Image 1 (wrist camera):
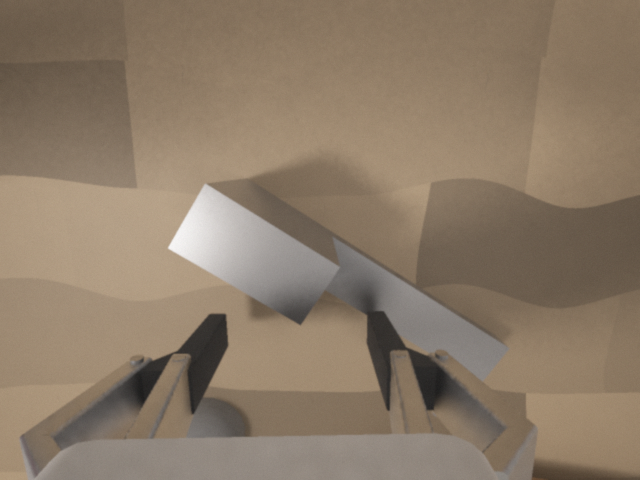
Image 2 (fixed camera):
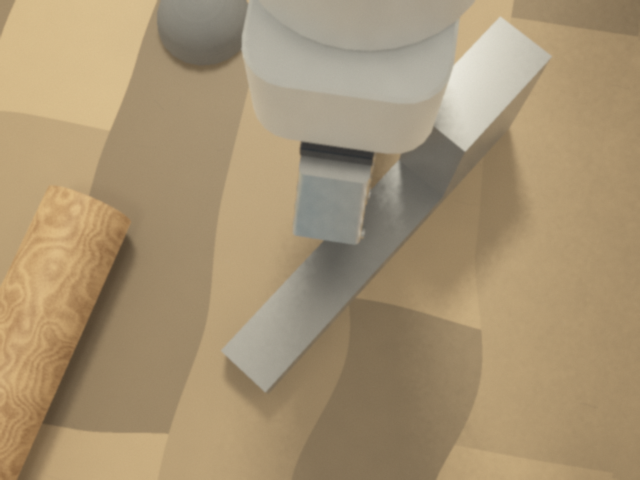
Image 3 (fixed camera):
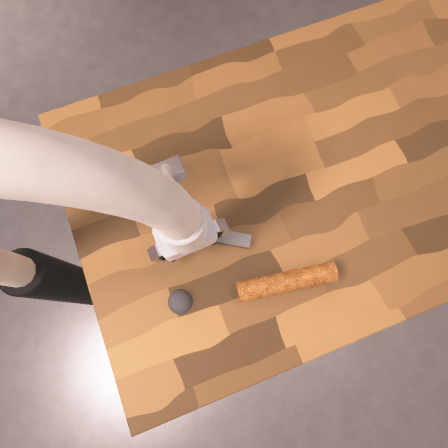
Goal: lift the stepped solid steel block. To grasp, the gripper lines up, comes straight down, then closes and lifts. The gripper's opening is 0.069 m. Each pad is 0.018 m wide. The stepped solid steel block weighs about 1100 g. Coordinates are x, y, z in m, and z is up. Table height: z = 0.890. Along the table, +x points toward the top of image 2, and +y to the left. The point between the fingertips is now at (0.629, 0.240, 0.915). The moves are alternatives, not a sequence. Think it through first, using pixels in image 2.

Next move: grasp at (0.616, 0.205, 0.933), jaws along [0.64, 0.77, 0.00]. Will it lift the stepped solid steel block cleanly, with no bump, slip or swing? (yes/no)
Open fingertips: (370, 99) and (504, 201)
Their height above the table: 0.043 m
Way in: clear.
The fingers overlap it by 0.027 m from their tips.
Width at the pads: 0.025 m
Once gripped, the pads press on it head-on.
Weight: about 1100 g
Center of mass: (422, 171), 0.005 m horizontally from the middle of where it's gripped
The pads can hold that.
Answer: yes

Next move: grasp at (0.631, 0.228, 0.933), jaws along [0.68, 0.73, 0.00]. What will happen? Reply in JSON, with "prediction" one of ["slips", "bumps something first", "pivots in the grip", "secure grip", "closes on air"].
Open fingertips: (317, 62) and (443, 168)
Their height above the table: 0.043 m
Way in: a finger hits the stepped solid steel block at (478, 136).
Answer: {"prediction": "bumps something first"}
